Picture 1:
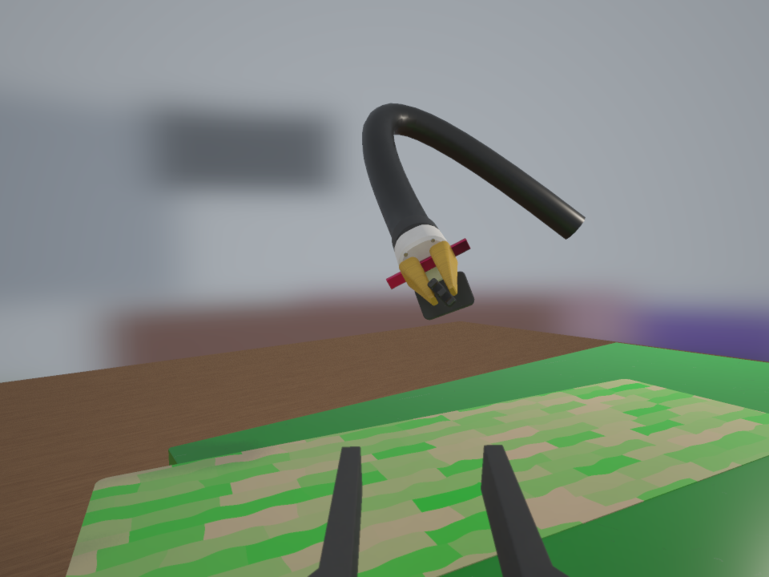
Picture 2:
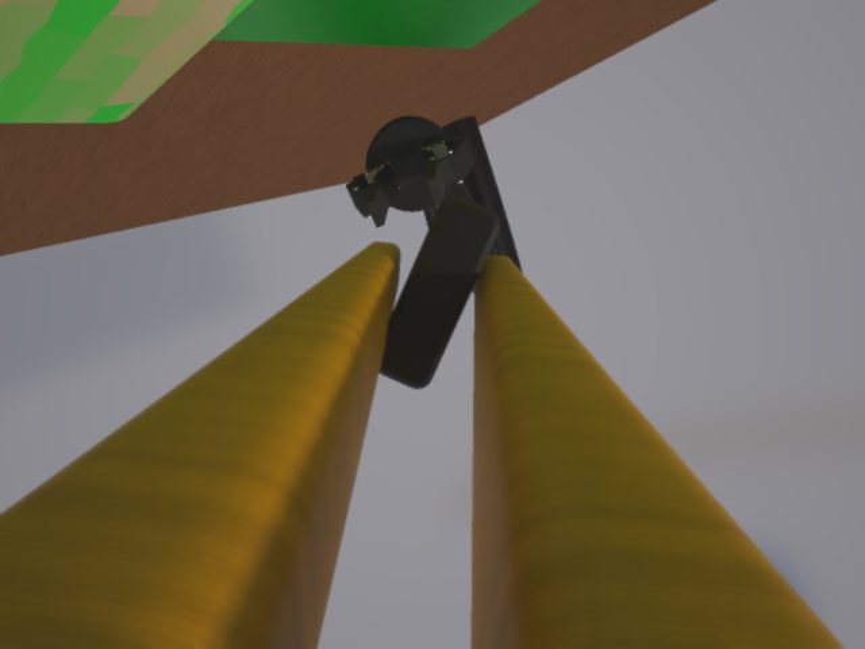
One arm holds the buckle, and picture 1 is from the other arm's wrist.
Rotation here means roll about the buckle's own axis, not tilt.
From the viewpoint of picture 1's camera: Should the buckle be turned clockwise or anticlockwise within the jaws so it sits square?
Clockwise
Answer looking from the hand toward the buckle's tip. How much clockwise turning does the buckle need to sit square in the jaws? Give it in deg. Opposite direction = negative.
-17
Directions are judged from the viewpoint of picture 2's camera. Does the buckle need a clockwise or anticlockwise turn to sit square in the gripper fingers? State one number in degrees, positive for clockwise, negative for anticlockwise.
-17
